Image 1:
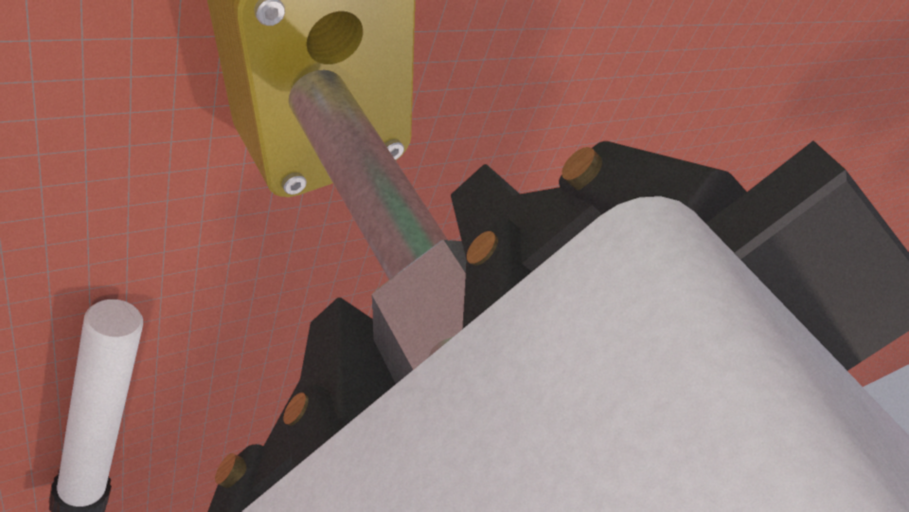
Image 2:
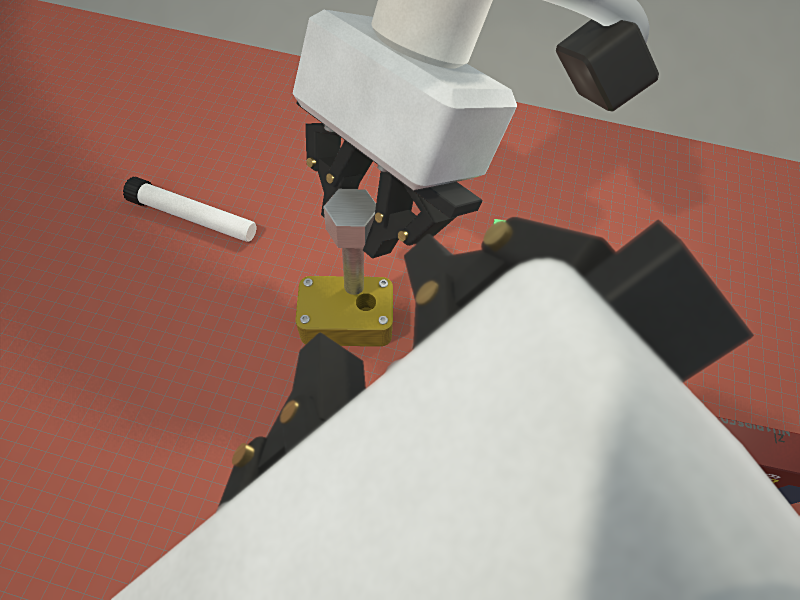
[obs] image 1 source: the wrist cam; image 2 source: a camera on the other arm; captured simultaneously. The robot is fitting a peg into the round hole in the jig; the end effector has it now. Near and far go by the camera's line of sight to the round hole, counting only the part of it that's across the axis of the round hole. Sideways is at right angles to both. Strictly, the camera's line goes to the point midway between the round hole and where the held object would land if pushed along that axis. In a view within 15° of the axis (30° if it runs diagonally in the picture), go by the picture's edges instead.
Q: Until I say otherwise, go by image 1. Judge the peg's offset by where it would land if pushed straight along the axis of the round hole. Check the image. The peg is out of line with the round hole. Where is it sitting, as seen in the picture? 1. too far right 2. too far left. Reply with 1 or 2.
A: 2
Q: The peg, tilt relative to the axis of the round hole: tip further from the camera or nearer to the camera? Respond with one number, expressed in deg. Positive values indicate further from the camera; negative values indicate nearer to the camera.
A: 1.6
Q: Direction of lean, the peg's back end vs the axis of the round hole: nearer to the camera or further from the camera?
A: nearer
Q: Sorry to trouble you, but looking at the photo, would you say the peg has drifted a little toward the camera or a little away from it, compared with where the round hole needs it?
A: away
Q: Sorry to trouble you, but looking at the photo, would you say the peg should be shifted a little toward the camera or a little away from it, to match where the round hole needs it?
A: toward
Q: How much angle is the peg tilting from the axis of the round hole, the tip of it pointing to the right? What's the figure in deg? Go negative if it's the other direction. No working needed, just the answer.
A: 1.2
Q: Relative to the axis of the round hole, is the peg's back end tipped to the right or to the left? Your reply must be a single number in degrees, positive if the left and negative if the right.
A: 1.2
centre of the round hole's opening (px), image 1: (335, 38)
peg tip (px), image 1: (317, 95)
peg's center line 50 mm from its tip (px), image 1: (435, 287)
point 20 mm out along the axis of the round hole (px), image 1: (381, 102)
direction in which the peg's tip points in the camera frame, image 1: [-0.46, -0.71, 0.54]
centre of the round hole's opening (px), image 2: (365, 302)
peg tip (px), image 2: (354, 286)
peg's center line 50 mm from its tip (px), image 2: (352, 231)
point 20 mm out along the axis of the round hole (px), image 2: (365, 284)
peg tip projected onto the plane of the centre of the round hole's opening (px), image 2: (354, 291)
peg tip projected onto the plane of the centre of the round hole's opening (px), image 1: (304, 76)
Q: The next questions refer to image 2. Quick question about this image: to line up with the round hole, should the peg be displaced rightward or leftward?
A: It should be displaced rightward.
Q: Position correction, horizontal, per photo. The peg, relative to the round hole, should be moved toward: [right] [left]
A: Right
